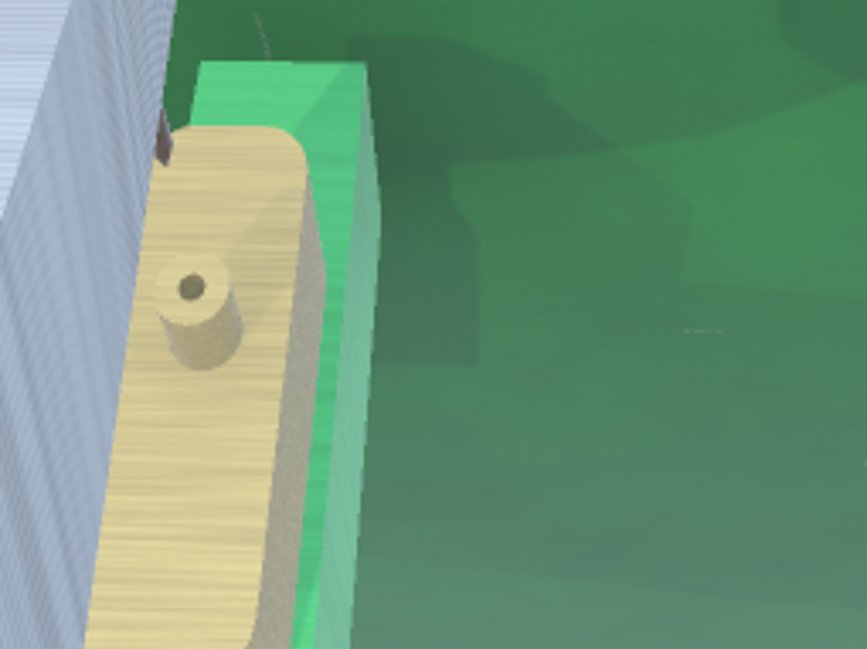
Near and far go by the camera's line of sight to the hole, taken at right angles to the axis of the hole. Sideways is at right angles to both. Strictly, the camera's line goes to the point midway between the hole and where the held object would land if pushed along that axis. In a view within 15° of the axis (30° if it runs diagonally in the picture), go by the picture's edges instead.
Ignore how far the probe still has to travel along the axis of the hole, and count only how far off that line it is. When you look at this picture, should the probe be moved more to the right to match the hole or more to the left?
left
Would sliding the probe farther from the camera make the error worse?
Yes
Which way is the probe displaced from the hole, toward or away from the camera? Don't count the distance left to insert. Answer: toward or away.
away
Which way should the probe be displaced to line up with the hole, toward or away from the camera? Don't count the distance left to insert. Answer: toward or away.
toward
